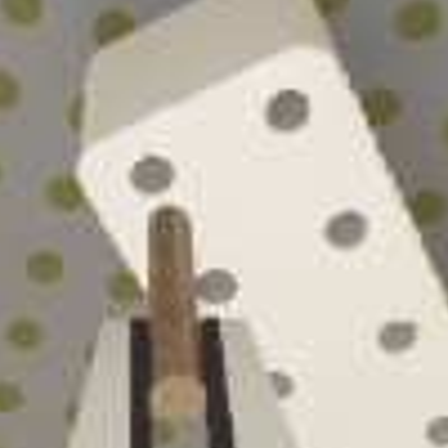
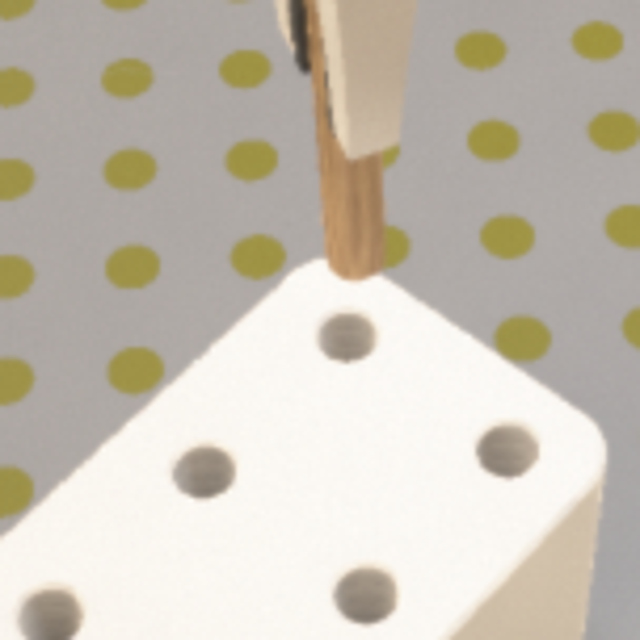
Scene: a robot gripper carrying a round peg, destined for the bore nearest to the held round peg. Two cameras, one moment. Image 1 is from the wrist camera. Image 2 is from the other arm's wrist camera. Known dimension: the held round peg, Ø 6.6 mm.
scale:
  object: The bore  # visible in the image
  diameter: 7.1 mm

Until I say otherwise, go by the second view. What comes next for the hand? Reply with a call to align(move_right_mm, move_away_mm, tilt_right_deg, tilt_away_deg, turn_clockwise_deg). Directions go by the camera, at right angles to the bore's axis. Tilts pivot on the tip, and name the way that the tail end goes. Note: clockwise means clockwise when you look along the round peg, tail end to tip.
align(-1.5, 1.9, 0, 0, 0)
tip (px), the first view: (169, 224)
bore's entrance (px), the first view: (151, 176)
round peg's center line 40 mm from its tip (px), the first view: (177, 386)
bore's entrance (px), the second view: (346, 334)
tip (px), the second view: (355, 257)
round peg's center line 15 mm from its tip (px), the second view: (351, 170)
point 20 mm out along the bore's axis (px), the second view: (340, 230)
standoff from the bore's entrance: 17.5 mm
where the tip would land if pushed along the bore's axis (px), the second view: (360, 347)
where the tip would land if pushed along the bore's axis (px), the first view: (166, 172)

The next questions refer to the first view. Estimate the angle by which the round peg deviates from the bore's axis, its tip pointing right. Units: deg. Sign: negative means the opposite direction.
0
